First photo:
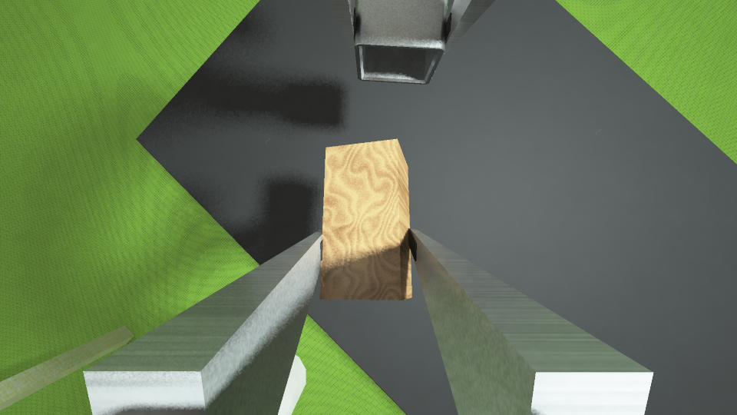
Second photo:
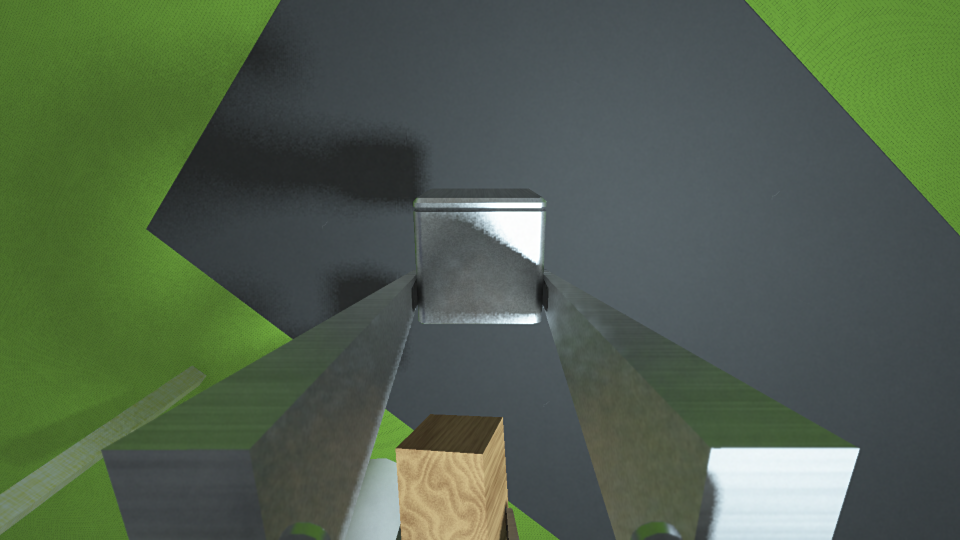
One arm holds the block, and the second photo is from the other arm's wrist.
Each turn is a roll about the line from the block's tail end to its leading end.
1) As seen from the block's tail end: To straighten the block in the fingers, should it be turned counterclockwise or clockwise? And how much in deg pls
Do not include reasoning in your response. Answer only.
Clockwise, 15 degrees
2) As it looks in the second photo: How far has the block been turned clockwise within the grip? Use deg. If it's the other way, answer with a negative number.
15
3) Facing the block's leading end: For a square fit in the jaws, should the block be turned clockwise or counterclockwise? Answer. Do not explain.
Counterclockwise
